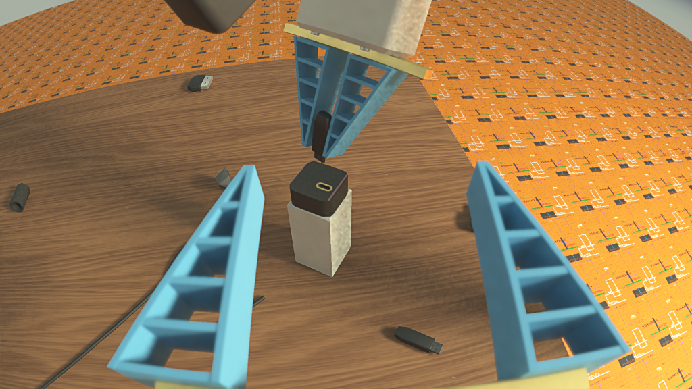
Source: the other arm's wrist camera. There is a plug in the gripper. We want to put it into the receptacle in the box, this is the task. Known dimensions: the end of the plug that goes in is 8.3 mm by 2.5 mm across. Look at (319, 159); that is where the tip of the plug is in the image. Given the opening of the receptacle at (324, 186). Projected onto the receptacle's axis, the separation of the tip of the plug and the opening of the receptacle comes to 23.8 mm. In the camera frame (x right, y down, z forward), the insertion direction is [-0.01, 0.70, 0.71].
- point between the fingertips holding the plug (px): (322, 149)
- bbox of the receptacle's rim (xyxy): [317, 183, 330, 190]
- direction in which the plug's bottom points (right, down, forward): [-0.13, 0.65, 0.75]
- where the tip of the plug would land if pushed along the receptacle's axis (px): (320, 187)
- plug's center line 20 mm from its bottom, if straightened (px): (318, 133)

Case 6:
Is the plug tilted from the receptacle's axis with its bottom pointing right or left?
left

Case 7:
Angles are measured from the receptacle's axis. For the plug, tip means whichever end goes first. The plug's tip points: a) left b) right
a

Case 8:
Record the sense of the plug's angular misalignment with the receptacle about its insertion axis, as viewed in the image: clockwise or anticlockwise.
clockwise

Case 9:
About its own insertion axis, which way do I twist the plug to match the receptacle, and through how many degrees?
Counterclockwise, through 13 degrees.

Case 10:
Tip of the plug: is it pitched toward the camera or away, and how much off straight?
Away, 4°

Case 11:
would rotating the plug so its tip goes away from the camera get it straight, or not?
no

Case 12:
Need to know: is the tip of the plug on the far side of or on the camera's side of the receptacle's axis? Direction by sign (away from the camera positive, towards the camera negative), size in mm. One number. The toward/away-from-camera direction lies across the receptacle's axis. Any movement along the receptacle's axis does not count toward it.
-0.2
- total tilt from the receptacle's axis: 8°
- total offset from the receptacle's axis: 2.2 mm
